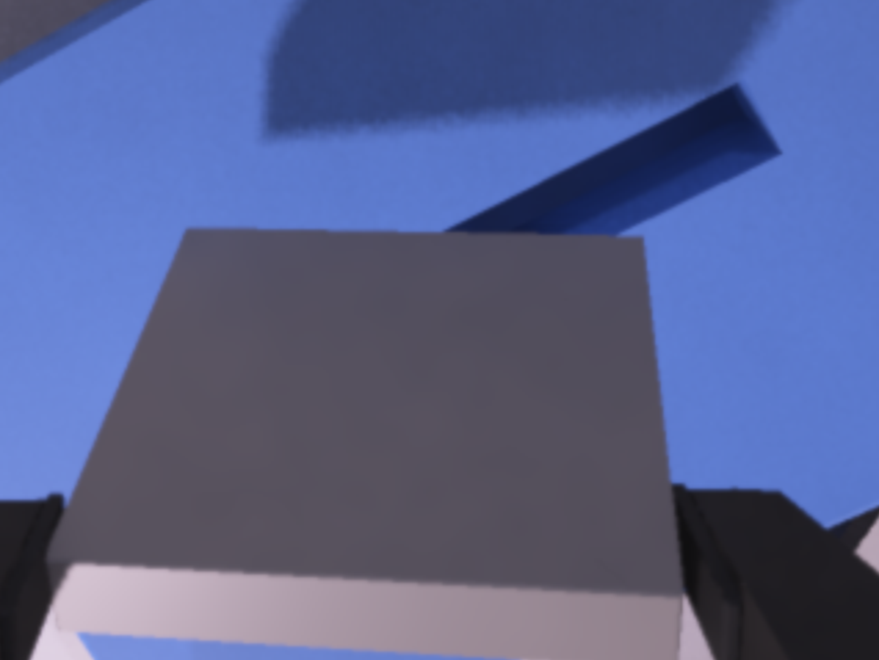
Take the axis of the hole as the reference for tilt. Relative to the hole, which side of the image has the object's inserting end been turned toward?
Right
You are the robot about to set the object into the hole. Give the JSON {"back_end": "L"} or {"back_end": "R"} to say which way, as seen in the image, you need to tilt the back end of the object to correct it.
{"back_end": "R"}
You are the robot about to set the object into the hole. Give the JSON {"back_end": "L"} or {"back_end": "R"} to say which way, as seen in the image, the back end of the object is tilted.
{"back_end": "L"}
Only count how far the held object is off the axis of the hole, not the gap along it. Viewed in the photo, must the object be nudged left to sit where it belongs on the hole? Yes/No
No
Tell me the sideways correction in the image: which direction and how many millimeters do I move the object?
Right, 14 mm
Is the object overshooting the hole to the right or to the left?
left
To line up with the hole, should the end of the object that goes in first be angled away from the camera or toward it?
away
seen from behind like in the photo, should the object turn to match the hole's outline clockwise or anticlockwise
anticlockwise
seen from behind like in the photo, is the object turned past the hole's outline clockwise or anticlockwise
clockwise
